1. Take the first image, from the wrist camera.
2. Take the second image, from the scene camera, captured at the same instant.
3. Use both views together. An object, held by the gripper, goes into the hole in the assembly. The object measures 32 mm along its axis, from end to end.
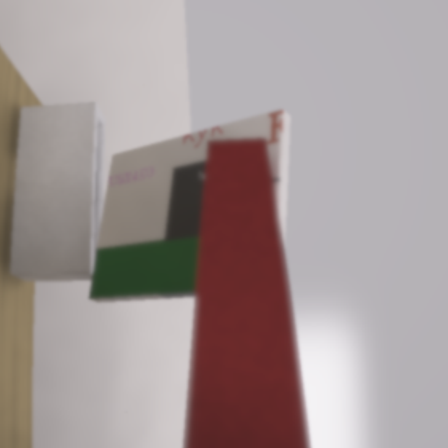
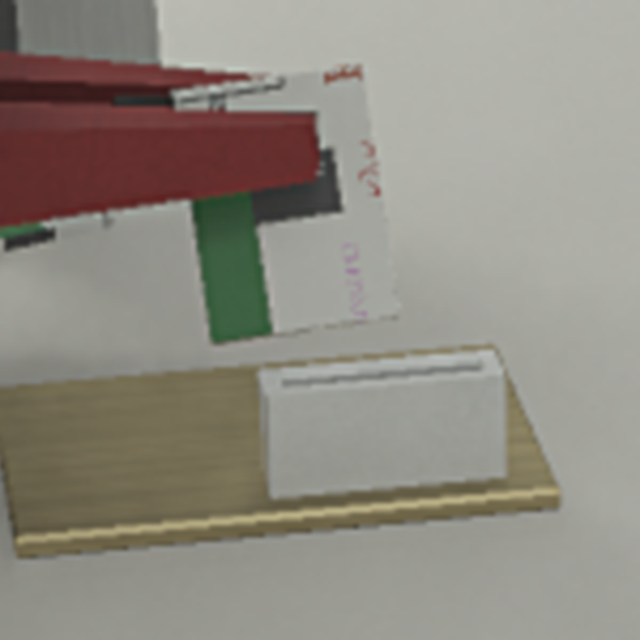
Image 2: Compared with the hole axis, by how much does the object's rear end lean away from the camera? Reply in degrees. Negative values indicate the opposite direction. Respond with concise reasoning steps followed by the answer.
If it were straight, the object would be seen about 68° from end-on
It's seen about 101° from end-on
Its rear end leans 101 - 68 = 33° farther from the camera, so its leading end points closer to the camera
Final answer: 33
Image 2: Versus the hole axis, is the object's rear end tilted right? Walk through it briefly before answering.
Leading end at (305, 331)
30 mm back along its center line: (270, 94)
If it were straight, that would be at (293, 98)
The difference has a component of 24.1 px left
At about 8.08 px/mm, that's 24.1 / 8.08 = 3.0 mm
Its rear end leans asin(3.0 / 30) = 6° that way, so its leading end points right
Final answer: No
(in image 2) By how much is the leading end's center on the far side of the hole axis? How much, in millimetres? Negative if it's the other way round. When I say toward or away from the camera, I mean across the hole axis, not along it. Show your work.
Image 2: leading end at (305, 331), hole at (380, 372)
Image 1: leading end at (104, 226), hole at (98, 190)
Let g be the gap along the axis, d the offset away from image 2's camera, and s the offset to the right in image 2
s ≈ -9.2 mm
In image 2 it looks 5.4 mm out along the axis: 0.92 g + 0.38 d = 5.4
In image 1 it looks 0.7 mm out along the axis: 0.97 g - 0.21 d + 0.09 s = 0.7
Solving: g = 3.1 mm, d = 6.8 mm
Final answer: 6.8
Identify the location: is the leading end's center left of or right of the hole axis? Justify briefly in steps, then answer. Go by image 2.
Leading end at (305, 331), hole at (380, 372)
Gap along the axis ≈ 3.0 mm
Pushed straight in, it lands at (306, 354)
Its miss has a component of 73.0 px left
Scale that way ≈ 7.95 px/mm
Offset = 73.0 / 7.95 = 9.2 mm
Final answer: Left
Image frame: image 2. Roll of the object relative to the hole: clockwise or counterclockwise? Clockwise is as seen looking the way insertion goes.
Clockwise
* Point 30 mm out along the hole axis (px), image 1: (273, 182)
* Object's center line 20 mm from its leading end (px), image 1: (207, 208)
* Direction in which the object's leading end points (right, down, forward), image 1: [-0.78, 0.20, 0.60]
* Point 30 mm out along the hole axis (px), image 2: (370, 139)
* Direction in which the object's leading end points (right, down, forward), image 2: [0.15, 0.99, 0.02]
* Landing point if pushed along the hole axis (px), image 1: (85, 226)
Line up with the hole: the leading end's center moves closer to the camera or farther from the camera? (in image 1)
Farther
